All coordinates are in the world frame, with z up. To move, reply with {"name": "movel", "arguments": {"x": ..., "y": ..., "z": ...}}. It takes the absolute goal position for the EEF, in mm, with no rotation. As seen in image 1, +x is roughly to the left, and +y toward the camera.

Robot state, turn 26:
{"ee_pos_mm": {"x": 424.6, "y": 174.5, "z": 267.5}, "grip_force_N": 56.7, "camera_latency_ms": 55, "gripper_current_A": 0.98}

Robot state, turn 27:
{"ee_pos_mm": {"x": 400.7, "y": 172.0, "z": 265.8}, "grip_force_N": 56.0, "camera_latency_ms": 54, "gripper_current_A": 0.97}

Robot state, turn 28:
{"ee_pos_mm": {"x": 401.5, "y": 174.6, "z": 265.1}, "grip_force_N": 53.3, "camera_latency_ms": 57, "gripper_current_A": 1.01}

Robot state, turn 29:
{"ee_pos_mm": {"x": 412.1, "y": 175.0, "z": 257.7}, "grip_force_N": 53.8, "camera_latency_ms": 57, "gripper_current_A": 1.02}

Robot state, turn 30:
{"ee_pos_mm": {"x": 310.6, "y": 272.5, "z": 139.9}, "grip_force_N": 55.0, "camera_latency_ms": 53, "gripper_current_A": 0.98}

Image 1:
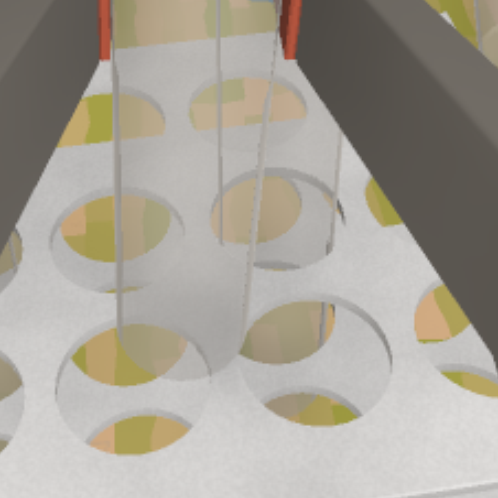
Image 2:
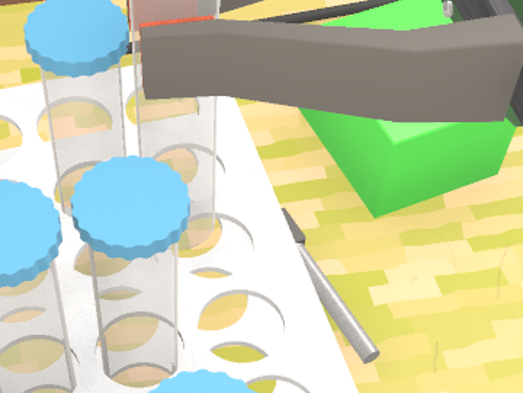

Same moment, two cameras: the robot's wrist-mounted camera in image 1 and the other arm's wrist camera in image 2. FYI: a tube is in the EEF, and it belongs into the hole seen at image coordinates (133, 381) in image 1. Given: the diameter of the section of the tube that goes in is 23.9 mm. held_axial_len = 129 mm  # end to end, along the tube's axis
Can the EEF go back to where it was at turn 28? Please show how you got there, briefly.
Now at {"x": 310.6, "y": 272.5, "z": 139.9}
Move by {"x": 90.9, "y": -97.9, "z": 125.2}
x: 310.6 + 90.9 = 401.5
y: 272.5 - 97.9 = 174.6
z: 139.9 + 125.2 = 265.1
Final answer: {"name": "movel", "arguments": {"x": 401.5, "y": 174.6, "z": 265.1}}

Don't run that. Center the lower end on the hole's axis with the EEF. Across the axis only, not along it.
{"name": "movel", "arguments": {"x": 319.2, "y": 282.6, "z": 139.9}}
